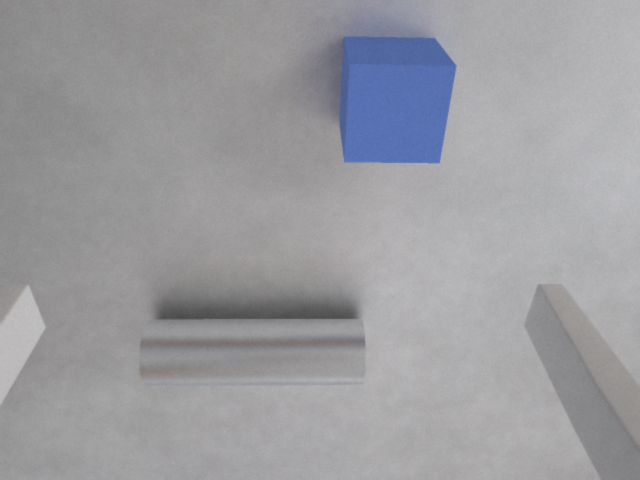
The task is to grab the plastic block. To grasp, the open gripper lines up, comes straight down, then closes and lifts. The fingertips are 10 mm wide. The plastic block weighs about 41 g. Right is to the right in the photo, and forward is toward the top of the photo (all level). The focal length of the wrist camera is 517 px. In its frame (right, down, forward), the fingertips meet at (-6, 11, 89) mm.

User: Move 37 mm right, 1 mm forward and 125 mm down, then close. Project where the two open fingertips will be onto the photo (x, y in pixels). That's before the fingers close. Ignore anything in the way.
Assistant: (283, 70) and (512, 72)

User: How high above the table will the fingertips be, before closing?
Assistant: 16 mm

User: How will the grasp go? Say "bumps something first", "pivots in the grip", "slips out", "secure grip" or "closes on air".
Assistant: secure grip
